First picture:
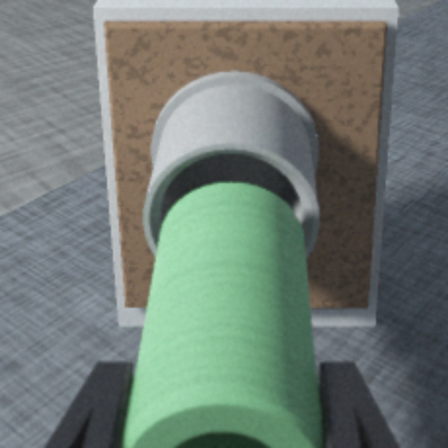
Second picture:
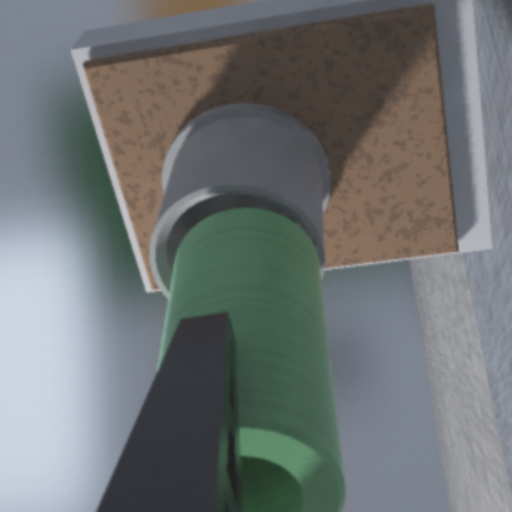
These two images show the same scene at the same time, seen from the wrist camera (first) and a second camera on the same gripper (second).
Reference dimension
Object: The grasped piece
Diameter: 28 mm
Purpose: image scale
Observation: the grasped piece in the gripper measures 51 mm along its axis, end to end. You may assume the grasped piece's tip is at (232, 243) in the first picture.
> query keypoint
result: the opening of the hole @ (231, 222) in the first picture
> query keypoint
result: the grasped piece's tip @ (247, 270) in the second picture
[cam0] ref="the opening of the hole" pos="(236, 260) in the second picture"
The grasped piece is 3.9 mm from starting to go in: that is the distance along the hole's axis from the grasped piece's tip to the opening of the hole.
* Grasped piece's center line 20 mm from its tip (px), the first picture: (229, 315)
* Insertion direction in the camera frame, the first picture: [0.00, -0.38, 0.93]
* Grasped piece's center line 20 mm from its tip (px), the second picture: (245, 341)
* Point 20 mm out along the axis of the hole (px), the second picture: (228, 330)
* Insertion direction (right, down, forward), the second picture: [0.05, -0.44, 0.90]
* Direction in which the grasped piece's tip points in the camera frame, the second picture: [0.00, -0.42, 0.91]
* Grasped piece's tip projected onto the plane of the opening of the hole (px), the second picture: (248, 258)
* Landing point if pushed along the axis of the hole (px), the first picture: (232, 232)
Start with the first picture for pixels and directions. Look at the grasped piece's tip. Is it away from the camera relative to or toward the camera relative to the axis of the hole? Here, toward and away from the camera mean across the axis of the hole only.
Away
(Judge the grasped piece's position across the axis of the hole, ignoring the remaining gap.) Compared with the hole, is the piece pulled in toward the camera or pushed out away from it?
Pushed out
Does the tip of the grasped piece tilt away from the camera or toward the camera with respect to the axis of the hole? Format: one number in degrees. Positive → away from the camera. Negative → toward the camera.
-3
